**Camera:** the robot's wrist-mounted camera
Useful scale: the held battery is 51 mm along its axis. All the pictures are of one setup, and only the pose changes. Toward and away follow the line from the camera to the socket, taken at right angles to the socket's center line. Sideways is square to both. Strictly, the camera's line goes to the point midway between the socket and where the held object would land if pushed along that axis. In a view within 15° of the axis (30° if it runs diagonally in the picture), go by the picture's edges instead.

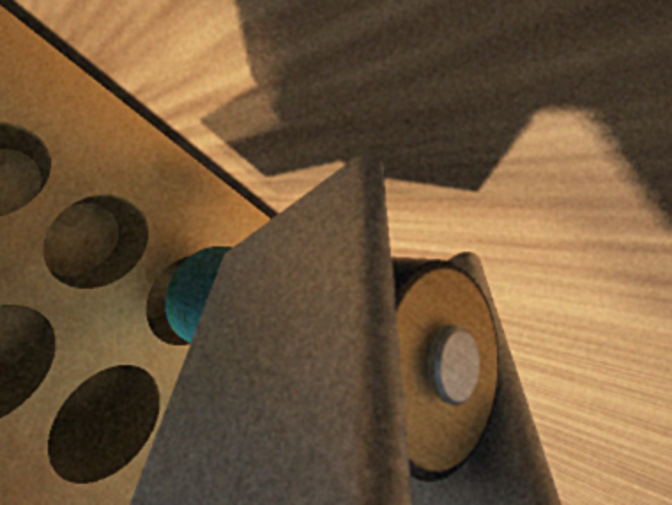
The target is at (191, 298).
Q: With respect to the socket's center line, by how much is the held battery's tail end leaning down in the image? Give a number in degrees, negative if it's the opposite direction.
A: 0.0
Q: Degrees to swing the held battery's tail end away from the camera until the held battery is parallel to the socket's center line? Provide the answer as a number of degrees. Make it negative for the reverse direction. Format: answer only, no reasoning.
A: 0.0
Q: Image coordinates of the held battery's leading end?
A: (211, 292)

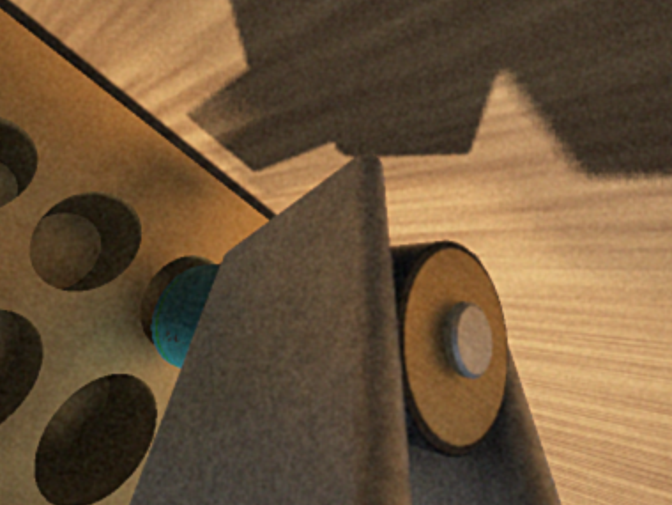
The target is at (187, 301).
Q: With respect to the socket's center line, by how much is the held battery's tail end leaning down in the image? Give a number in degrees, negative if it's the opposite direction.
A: 0.0
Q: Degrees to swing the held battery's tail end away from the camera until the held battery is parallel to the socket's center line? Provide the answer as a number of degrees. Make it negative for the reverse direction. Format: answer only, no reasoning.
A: 0.0
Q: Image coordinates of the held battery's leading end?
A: (199, 314)

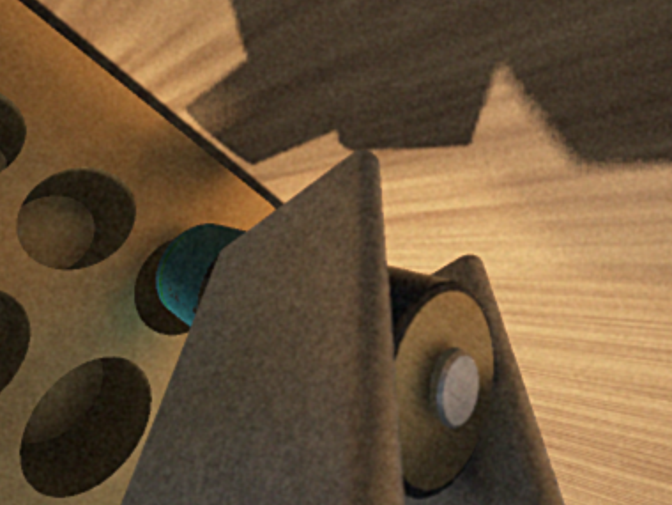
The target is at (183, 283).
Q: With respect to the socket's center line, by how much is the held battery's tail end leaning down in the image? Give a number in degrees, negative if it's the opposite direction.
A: +11.4
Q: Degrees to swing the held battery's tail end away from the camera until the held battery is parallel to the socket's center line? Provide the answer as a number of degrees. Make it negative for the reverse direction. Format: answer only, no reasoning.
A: +0.6
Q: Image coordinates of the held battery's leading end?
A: (202, 268)

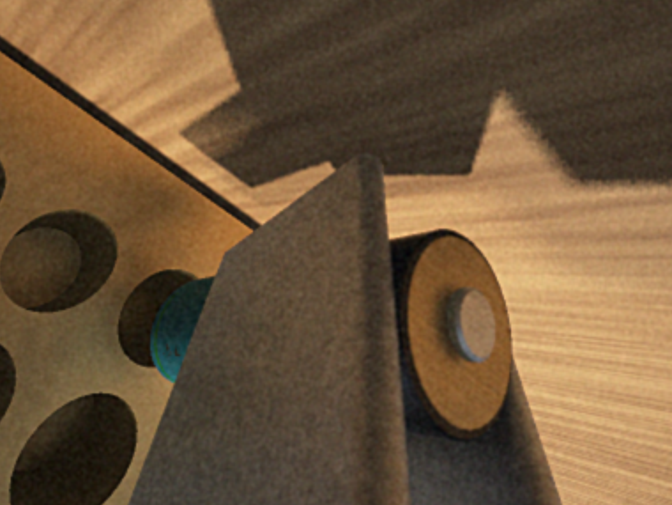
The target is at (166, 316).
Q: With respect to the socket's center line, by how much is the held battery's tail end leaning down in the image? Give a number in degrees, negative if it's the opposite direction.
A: -3.2
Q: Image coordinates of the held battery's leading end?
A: (198, 329)

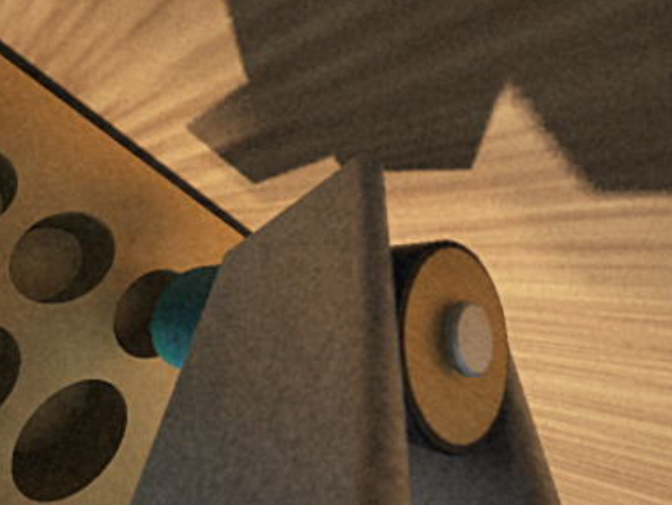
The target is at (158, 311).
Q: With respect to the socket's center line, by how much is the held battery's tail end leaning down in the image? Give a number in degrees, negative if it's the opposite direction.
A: 0.0
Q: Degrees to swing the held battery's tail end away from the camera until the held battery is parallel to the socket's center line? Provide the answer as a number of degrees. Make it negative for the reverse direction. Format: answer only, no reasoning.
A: 0.0
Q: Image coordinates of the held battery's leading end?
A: (199, 315)

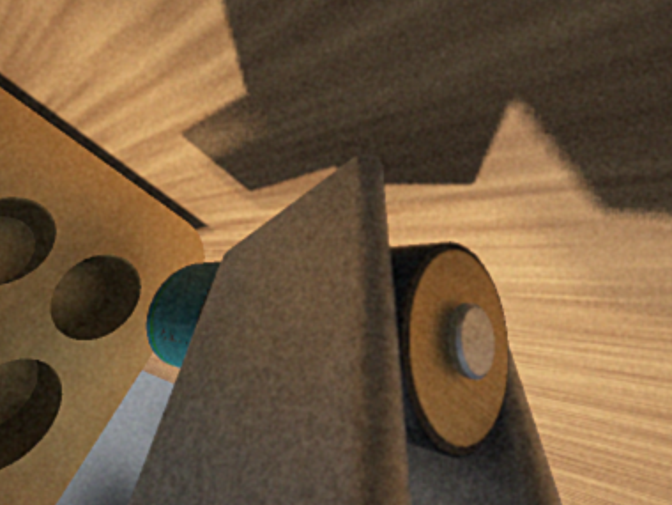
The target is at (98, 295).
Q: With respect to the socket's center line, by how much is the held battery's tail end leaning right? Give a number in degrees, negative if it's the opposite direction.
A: +1.3
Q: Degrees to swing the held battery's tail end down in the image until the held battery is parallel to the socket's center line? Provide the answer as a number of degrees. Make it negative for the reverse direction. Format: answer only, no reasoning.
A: -0.6
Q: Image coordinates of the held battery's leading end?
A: (194, 312)

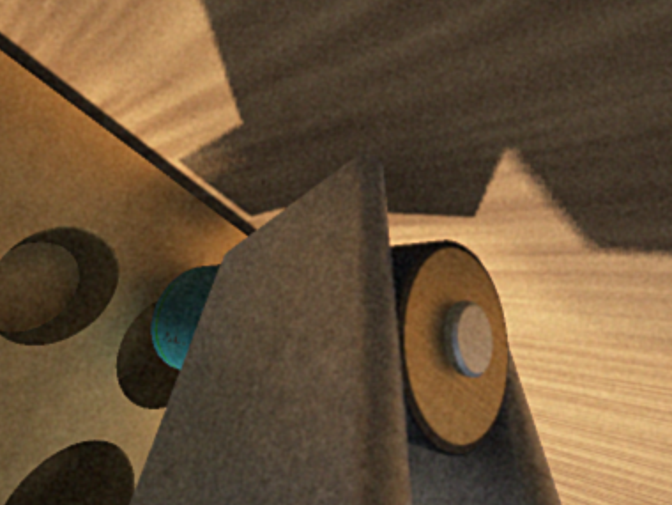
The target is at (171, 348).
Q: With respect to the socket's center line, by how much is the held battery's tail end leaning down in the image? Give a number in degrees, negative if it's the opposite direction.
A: 0.0
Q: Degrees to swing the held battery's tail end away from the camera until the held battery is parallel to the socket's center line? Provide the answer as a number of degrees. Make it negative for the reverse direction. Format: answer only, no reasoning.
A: 0.0
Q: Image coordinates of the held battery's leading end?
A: (199, 315)

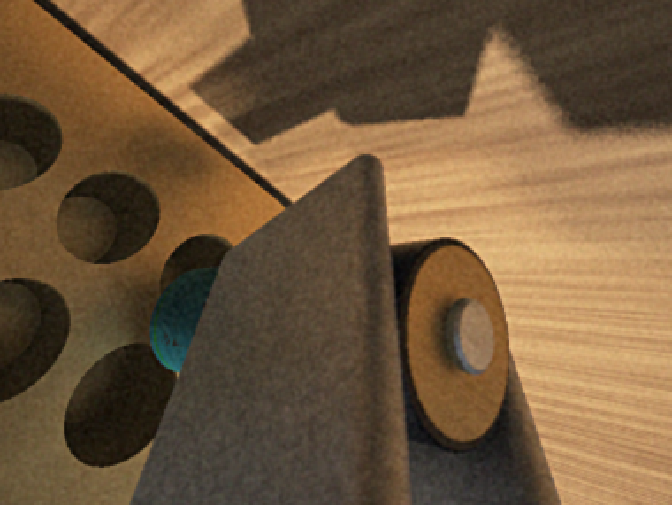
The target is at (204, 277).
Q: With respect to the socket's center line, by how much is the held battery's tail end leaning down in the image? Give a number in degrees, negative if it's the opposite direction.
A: -0.6
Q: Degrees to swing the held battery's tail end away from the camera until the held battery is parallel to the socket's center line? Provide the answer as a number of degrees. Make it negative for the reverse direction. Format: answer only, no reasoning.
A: -0.4
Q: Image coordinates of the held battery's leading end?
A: (197, 317)
